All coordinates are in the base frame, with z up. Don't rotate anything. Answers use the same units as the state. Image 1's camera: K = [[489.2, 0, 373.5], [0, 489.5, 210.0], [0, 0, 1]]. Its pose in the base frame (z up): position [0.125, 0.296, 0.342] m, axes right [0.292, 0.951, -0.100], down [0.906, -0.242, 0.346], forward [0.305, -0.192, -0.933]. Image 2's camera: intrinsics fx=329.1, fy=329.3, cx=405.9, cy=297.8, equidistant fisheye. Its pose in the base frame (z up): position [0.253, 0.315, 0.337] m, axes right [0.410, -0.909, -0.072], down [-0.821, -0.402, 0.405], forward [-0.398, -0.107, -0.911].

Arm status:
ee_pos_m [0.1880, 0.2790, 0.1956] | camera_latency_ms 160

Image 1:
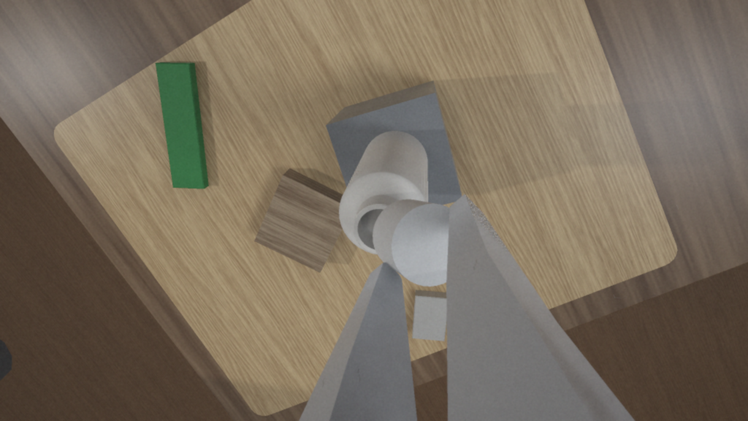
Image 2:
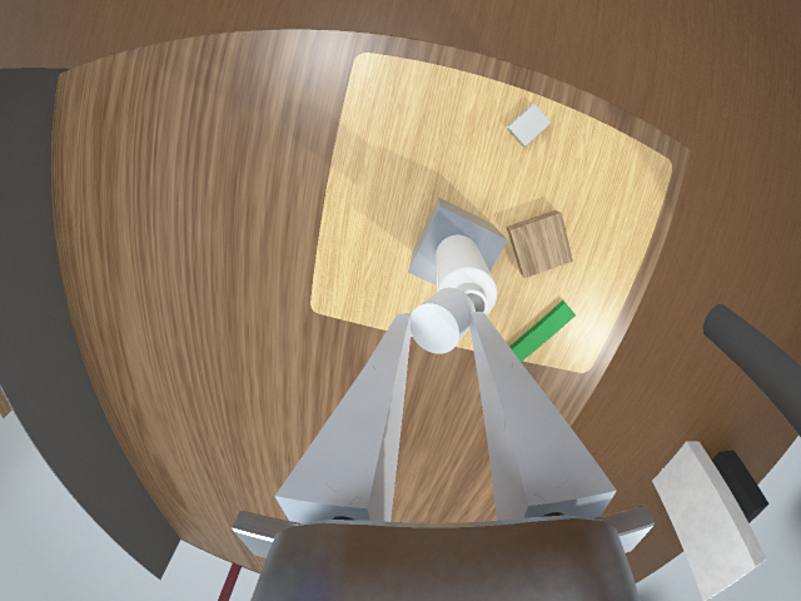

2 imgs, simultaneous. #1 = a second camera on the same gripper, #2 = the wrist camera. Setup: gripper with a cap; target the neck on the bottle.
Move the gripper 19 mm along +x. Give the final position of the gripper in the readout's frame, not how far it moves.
[0.2070, 0.2790, 0.1956]
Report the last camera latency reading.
160 ms
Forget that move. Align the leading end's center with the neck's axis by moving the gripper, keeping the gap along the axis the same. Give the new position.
[0.1887, 0.2672, 0.1956]
